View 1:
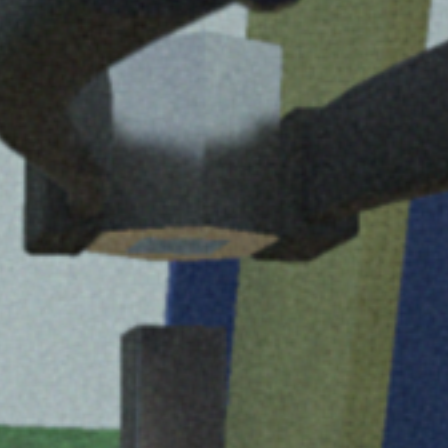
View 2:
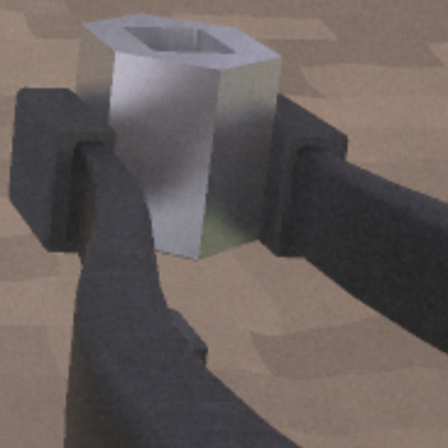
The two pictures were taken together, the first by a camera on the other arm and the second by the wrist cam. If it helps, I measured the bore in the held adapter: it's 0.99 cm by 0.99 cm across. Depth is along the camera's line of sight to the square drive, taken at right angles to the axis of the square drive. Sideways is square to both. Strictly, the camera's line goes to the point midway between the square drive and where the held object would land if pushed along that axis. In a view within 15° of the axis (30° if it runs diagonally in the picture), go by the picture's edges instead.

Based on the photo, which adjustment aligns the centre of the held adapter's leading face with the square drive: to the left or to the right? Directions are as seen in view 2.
Right
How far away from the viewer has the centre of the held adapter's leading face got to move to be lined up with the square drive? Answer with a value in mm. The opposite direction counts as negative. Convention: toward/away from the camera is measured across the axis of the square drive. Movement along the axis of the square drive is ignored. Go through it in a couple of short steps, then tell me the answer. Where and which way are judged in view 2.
View 2: leading end at (157, 219), square drive at (153, 327)
View 1: leading end at (176, 246), square drive at (171, 331)
Let g be the gap along the axis, d the offset away from view 2's camera, and s the offset to the right in view 2
s ≈ -0.7 mm
In view 2 it looks 12.6 mm out along the axis: 0.9 g + 0.44 d = 12.6
In view 1 it looks 10.2 mm out along the axis: 0.99 g - 0.14 d + 0.03 s = 10.2
Solving: g = 11.1 mm, d = 5.8 mm
So: -5.8
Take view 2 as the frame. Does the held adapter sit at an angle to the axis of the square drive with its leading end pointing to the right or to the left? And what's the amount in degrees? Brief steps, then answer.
Leading end at (157, 219)
20 mm back along its center line: (175, 62)
If it were straight, that would be at (173, 61)
The difference has a component of 2.1 px to the right
At about 9.11 px/mm, that's 2.1 / 9.11 = 0.2 mm
Its rear end leans asin(0.2 / 20) = 1° that way, so its leading end points to the left
So: 1 deg left
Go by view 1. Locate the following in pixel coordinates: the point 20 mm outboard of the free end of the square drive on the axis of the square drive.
(173, 161)
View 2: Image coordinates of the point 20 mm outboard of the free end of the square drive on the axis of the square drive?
(169, 168)
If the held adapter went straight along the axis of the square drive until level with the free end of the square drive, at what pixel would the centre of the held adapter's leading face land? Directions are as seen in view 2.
(149, 304)
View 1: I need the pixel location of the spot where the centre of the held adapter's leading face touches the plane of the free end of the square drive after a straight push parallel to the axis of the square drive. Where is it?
(176, 338)
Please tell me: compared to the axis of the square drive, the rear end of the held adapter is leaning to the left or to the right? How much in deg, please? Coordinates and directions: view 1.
0 deg
